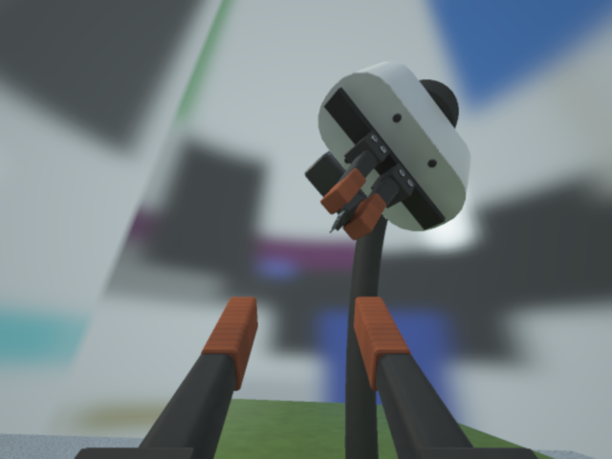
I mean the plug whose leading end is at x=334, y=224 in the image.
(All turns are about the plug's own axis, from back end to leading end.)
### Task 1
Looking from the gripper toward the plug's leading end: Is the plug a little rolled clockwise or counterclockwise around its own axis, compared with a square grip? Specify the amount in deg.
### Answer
clockwise, 23°

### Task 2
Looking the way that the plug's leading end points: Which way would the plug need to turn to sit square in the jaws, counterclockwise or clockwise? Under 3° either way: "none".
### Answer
counterclockwise
